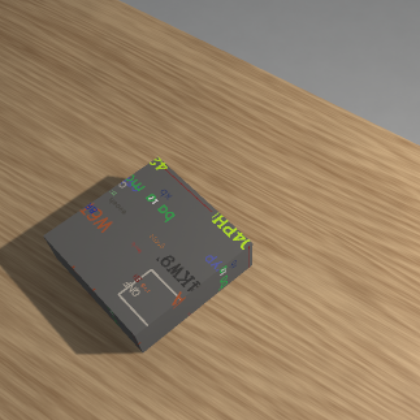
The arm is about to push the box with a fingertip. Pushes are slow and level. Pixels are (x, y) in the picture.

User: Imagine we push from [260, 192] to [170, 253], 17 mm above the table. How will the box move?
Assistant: It slides, and turns clockwise by about 20° (seen from above).
